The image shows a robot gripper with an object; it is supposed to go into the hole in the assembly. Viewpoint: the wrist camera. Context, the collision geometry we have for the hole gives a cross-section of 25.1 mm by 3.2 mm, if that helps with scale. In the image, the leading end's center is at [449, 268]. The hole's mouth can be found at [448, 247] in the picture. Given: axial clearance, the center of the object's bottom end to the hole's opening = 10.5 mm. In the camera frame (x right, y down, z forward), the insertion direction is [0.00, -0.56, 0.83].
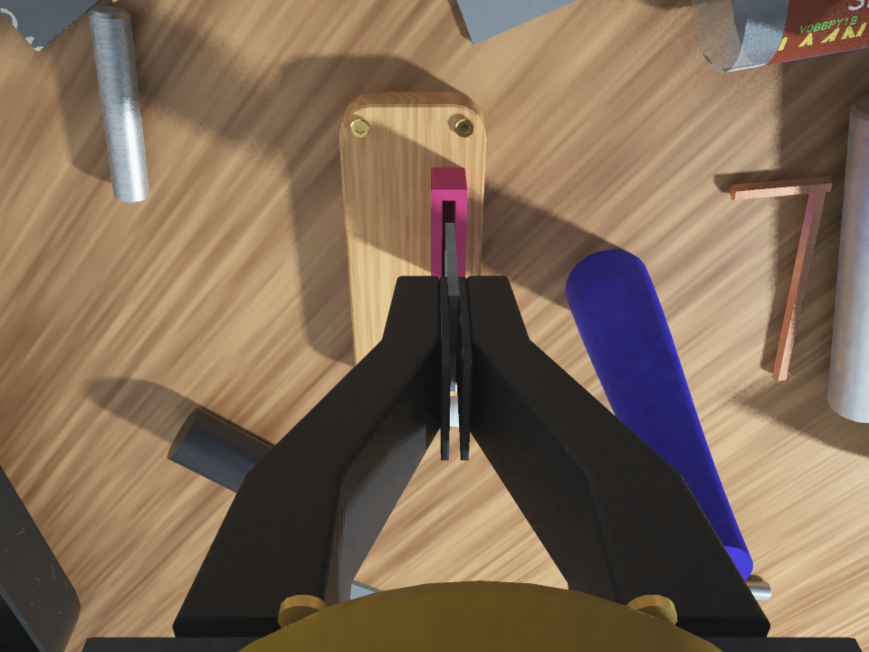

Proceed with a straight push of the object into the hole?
Yes. It's lined up and straight, so slide it straight in.

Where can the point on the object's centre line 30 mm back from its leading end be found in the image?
[452, 340]

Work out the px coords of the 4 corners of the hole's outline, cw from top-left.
[442, 200], [455, 200], [453, 290], [441, 290]

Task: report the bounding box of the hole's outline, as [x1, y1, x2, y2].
[441, 200, 455, 290]

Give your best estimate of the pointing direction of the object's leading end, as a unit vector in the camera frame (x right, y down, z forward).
[0.00, -0.56, 0.83]

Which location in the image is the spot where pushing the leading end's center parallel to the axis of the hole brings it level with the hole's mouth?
[448, 247]

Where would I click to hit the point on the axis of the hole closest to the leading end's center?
[449, 268]
